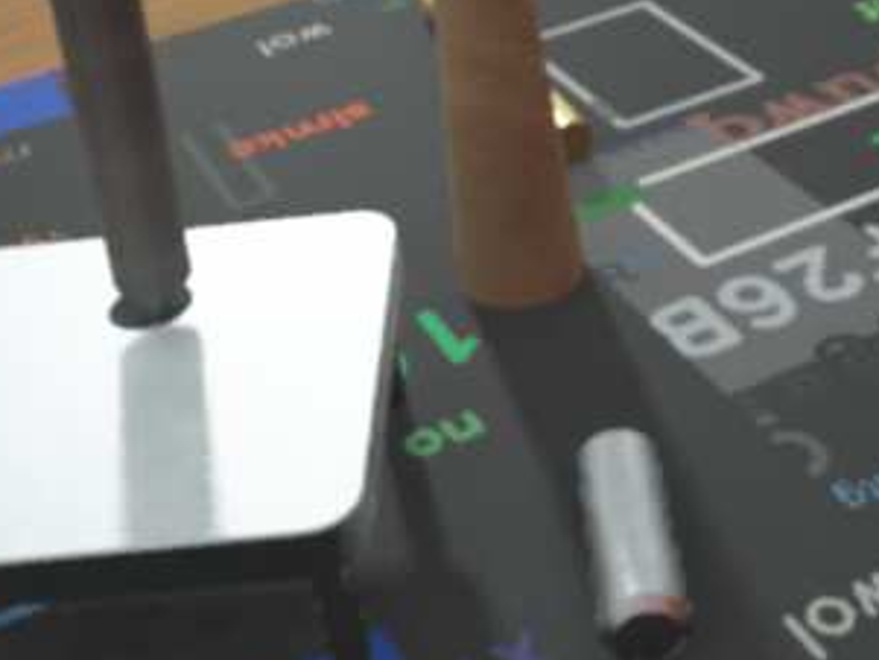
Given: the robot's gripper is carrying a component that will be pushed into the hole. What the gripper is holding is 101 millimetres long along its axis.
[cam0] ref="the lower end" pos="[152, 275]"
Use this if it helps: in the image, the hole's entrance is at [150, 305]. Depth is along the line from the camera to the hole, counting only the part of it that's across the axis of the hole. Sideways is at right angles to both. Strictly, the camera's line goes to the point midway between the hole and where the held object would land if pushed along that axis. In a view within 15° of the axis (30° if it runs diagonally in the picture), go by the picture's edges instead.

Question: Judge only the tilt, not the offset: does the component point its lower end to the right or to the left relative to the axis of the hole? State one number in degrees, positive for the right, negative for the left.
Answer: -3
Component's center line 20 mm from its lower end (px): [126, 148]
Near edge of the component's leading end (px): [158, 297]
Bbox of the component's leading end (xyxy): [112, 253, 193, 299]
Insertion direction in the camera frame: [0.10, 0.87, 0.47]
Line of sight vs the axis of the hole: 58°
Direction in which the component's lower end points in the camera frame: [0.04, 0.87, 0.50]
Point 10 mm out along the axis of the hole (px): [134, 244]
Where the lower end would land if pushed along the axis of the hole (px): [161, 306]
